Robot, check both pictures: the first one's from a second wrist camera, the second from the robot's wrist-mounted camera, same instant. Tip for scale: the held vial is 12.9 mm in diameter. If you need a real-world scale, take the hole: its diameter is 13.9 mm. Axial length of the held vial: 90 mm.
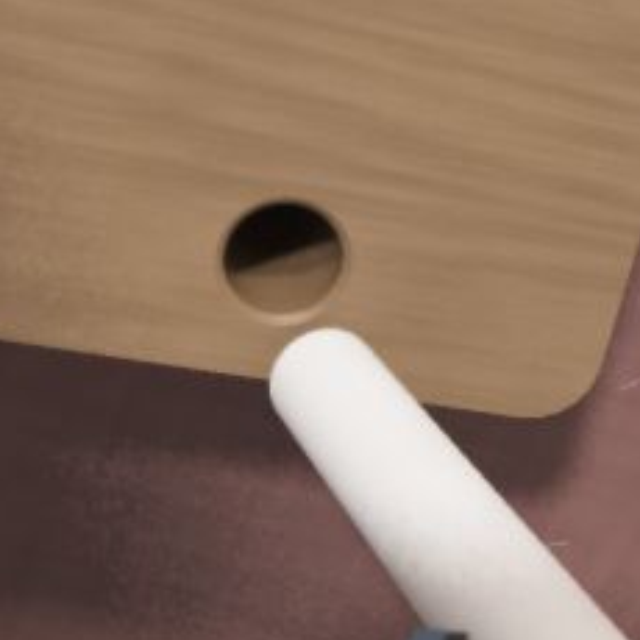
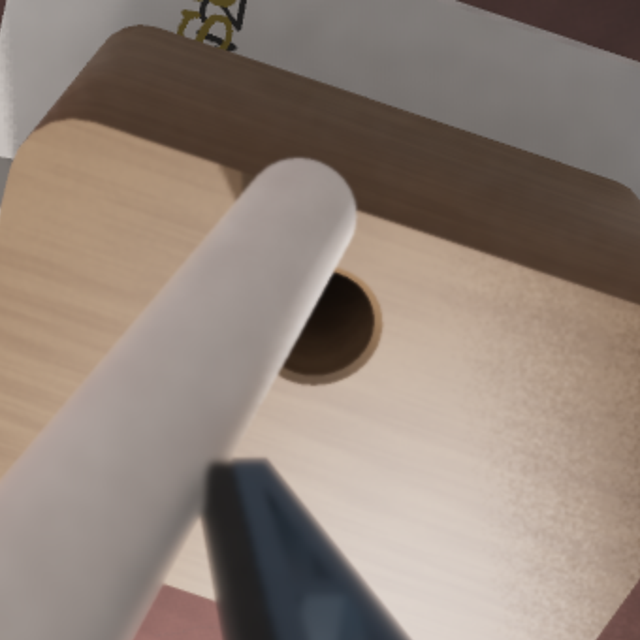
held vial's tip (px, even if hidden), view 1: x=320, y=377
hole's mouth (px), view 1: x=284, y=262
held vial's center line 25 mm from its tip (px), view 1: x=394, y=470
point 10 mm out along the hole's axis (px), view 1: x=292, y=296
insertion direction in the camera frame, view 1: [-0.16, -0.37, 0.92]
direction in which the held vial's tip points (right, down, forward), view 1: [-0.35, -0.32, 0.88]
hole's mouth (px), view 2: x=315, y=327
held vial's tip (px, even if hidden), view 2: x=300, y=212
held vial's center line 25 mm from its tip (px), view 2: x=245, y=293
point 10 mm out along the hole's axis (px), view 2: x=315, y=361
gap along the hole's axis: 1.3 mm
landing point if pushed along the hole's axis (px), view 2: x=300, y=209
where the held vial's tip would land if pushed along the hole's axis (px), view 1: x=319, y=372
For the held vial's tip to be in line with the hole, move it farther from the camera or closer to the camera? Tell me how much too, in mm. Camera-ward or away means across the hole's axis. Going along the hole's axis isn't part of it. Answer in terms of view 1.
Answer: 14.8 mm closer
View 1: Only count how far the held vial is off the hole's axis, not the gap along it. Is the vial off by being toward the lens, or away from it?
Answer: Away from the lens, 14.8 mm.
